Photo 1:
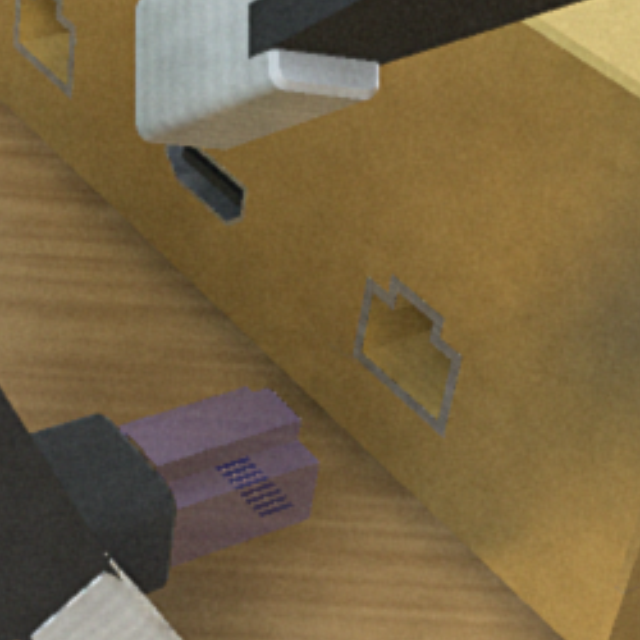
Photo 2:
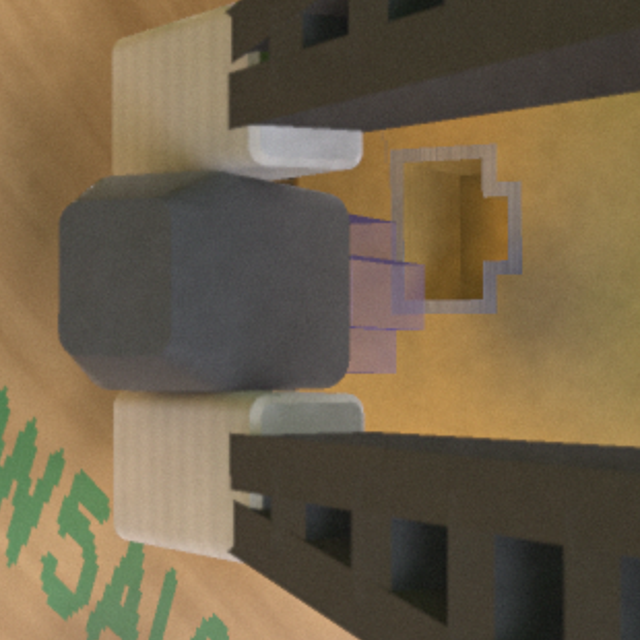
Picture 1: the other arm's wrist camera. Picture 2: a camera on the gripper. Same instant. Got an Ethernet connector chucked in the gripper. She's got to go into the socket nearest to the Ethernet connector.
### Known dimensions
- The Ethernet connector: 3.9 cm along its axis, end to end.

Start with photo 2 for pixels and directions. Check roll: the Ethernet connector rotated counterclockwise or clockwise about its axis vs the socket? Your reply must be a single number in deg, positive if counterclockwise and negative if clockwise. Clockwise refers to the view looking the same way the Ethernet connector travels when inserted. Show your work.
Across its tip, its midline runs from (357, 224) to (357, 373)
Matched to the socket, that would run from (357, 224) to (357, 373)
So it's rolled about 0°
Answer: 0
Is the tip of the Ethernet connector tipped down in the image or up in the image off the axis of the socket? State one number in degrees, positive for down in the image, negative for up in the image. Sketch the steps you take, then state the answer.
Tip at (357, 298)
30 mm back along its center line: (181, 283)
If it were straight, that would be at (181, 289)
The difference has a component of 6.2 px up in the image
At about 15.6 px/mm, that's 6.2 / 15.6 = 0.4 mm
Its back end leans asin(0.4 / 30) = 1° that way, so its tip points down in the image
Answer: 1
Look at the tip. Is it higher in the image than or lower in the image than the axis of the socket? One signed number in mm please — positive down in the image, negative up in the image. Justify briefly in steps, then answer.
Tip at (357, 298), socket at (443, 230)
Gap along the axis ≈ 18.8 mm
Pushed straight in, it lands at (439, 302)
Its miss has a component of 72.3 px down in the image
Scale that way ≈ 11.57 px/mm
Offset = 72.3 / 11.57 = 6.2 mm
Answer: 6.2
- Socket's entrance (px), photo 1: (405, 355)
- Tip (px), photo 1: (279, 451)
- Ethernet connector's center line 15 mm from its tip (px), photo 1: (134, 498)
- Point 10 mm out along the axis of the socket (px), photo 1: (320, 383)
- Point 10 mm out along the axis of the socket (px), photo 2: (401, 224)
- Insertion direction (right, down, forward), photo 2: [0.51, 0.01, 0.86]
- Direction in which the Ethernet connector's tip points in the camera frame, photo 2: [0.51, 0.02, 0.86]
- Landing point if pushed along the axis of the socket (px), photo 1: (445, 394)
